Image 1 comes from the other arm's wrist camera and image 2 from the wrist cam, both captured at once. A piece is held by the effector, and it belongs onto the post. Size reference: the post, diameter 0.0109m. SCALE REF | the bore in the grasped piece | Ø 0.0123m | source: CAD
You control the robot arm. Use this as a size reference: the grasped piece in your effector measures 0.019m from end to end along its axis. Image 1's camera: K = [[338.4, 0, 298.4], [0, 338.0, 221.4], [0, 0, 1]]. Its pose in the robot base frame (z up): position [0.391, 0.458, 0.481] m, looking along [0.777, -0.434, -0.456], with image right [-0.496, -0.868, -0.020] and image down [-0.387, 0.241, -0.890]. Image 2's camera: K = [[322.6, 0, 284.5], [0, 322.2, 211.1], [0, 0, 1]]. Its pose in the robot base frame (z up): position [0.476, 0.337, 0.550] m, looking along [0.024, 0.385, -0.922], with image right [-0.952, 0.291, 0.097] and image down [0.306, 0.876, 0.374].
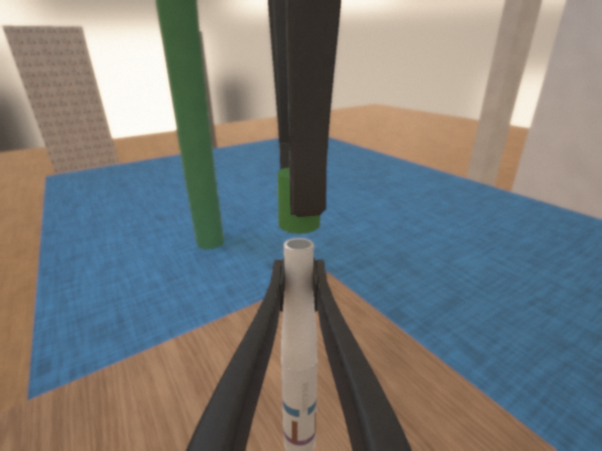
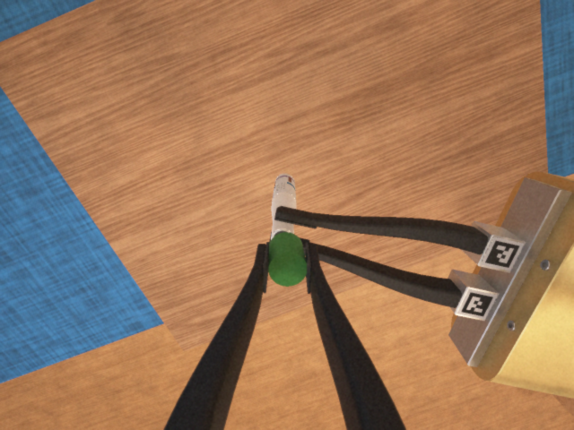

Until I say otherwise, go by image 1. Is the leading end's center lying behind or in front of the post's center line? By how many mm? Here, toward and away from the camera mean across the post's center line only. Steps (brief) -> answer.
Image 1: leading end at (299, 225), post at (298, 243)
Image 2: leading end at (285, 247), post at (282, 239)
Let g be the gap along the axis, d the offset away from image 1's camera, and s the offset to the right in image 1
s ≈ 0.2 mm
In image 1 it looks 6.7 mm out along the axis: 0.91 g + 0.41 d = 6.7
In image 2 it looks 1.5 mm across the axis (right is positive): -0.98 d + 0.18 s = 1.5
Solving: g = 8.0 mm, d = -1.5 mm
Answer: 1.5 mm in front
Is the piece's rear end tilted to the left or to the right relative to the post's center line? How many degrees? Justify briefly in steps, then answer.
Leading end at (299, 225)
10 mm back along its center line: (299, 198)
If it were straight, that would be at (299, 198)
The difference has a component of 0.3 px to the right
At about 2.89 px/mm, that's 0.3 / 2.89 = 0.1 mm
Its rear end leans asin(0.1 / 10) = 1° that way, so its leading end points to the left
Answer: 1° right
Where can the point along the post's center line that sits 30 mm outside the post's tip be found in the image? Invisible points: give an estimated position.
(298, 162)
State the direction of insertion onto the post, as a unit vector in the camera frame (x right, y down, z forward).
[0.00, 0.94, 0.35]
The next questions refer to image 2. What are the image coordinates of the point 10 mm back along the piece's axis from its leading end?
(286, 258)
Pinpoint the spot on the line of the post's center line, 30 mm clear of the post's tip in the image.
(281, 273)
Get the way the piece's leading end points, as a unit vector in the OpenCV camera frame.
[-0.04, -0.34, 0.94]
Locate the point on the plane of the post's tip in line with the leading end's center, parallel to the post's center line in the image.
(285, 239)
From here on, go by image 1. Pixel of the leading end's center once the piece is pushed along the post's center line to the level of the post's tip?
(299, 245)
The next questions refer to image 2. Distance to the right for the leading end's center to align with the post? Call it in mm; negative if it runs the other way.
-1.5
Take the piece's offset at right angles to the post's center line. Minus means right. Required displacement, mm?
1.5 mm
